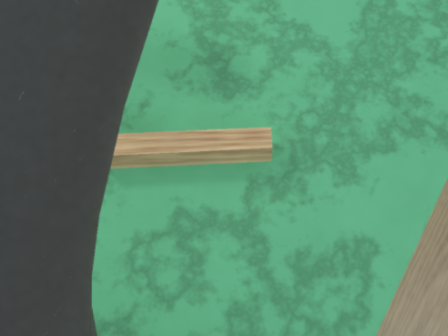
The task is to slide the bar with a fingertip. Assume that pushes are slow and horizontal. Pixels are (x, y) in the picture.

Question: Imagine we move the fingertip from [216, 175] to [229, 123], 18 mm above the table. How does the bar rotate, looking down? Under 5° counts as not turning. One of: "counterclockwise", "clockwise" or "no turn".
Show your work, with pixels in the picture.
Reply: In the picture, it goes mostly up.
The center of mass is at [187, 148].
The push's line passes right of the center of mass.
Pushing up, right of the center of mass, turns it counterclockwise.
Answer: counterclockwise
